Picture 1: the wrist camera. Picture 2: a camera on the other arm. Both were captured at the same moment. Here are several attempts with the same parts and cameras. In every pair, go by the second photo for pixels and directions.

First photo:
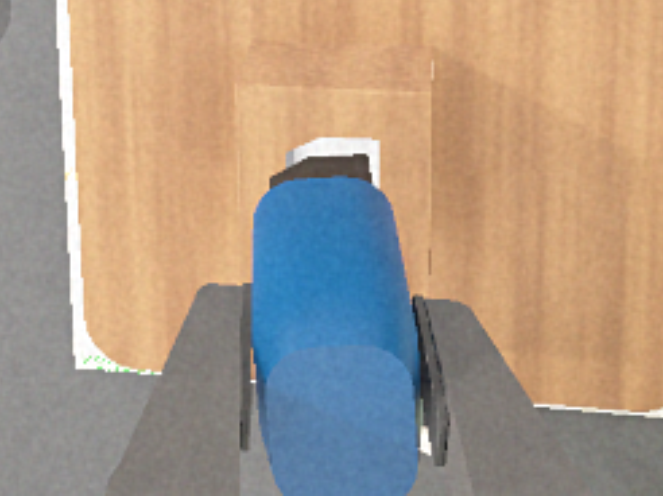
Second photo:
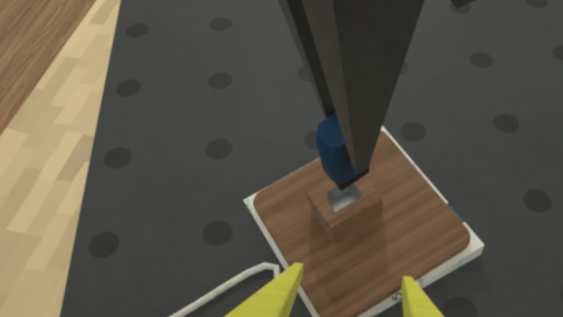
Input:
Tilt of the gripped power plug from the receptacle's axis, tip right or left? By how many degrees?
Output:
0°

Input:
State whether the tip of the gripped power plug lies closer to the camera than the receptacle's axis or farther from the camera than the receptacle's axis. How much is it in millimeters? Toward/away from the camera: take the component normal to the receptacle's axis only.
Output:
1.6 mm farther

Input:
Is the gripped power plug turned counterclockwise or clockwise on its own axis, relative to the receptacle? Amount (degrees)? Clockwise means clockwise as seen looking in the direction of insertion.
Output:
3° counterclockwise

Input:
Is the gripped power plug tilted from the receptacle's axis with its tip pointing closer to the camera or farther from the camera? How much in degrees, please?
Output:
8° farther
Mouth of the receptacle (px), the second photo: [343, 195]
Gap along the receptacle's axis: 13.2 mm

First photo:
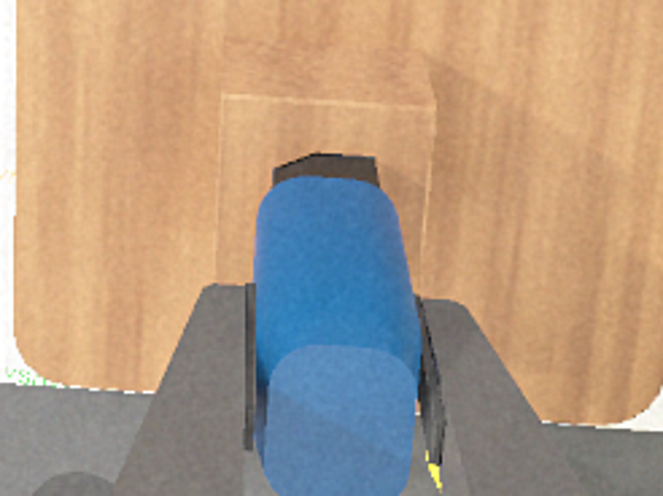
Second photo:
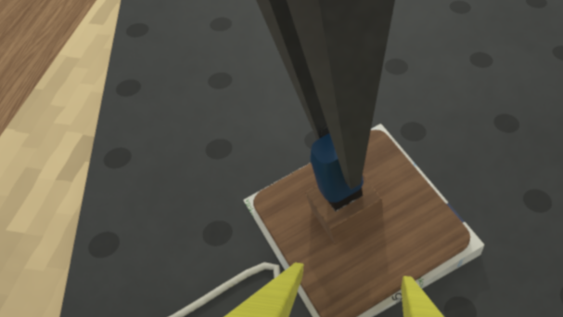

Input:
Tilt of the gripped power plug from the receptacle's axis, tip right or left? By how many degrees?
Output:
0°

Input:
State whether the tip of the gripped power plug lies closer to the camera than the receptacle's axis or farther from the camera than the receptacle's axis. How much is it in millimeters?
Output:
0.0 mm

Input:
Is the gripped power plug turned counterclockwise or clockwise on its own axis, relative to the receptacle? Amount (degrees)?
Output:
0°

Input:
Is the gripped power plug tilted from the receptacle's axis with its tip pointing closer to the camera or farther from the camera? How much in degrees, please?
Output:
0°
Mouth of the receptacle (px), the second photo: [343, 195]
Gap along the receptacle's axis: 0.1 mm

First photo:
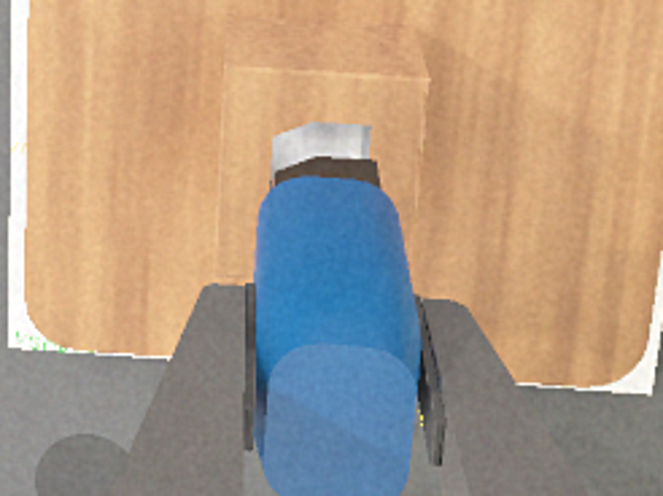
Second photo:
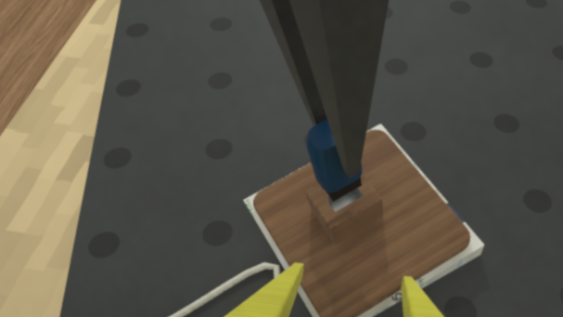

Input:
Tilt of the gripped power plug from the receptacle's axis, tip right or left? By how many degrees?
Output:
0°

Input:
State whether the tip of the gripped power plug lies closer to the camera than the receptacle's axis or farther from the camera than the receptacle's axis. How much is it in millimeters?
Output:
0.0 mm

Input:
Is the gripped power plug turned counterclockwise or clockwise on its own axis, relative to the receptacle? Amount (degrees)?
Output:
0°

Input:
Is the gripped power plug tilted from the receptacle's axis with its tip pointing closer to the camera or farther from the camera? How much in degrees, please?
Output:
0°
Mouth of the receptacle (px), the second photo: [343, 195]
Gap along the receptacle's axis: 7.6 mm
